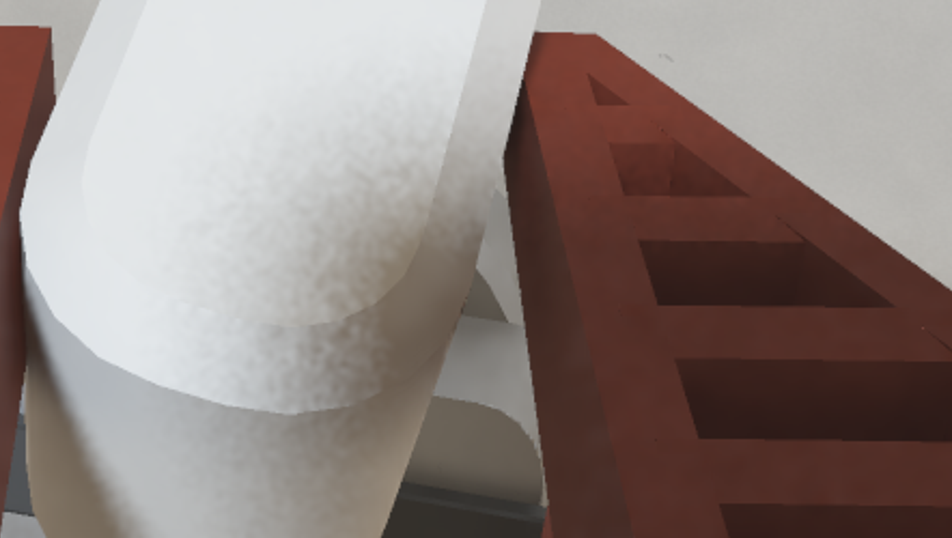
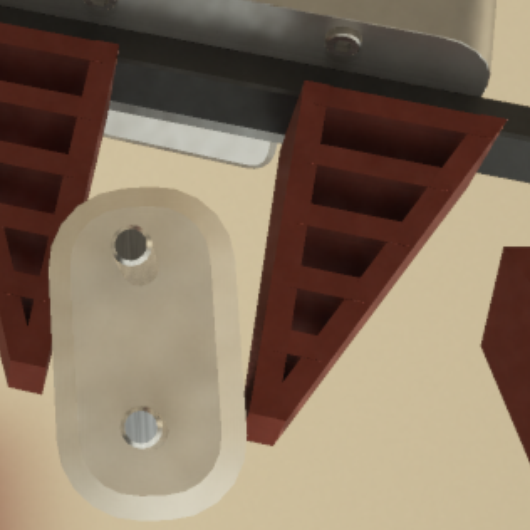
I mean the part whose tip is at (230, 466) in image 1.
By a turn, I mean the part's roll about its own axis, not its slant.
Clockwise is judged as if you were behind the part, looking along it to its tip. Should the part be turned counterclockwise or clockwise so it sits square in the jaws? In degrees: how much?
counterclockwise, 15°
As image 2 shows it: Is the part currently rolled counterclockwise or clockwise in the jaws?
counterclockwise
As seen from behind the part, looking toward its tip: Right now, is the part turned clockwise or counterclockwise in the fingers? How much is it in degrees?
clockwise, 15°
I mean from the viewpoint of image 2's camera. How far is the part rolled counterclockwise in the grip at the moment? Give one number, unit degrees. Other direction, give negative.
15
